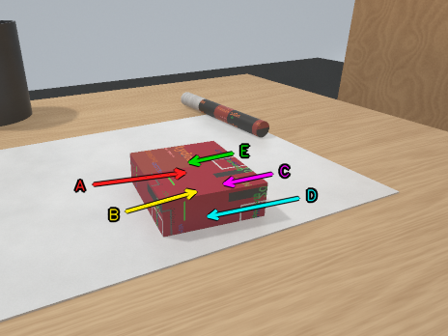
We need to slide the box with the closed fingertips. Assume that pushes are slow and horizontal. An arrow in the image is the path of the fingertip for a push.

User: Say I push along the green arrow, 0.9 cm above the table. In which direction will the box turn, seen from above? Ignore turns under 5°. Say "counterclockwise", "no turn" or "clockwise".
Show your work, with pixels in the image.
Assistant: The push goes from (231, 153) to (190, 162).
In the image, it goes mostly left.
The center of mass is at (192, 182).
The push's line passes above the center of mass.
Pushing left, above the center of mass, turns it counterclockwise.
Answer: counterclockwise
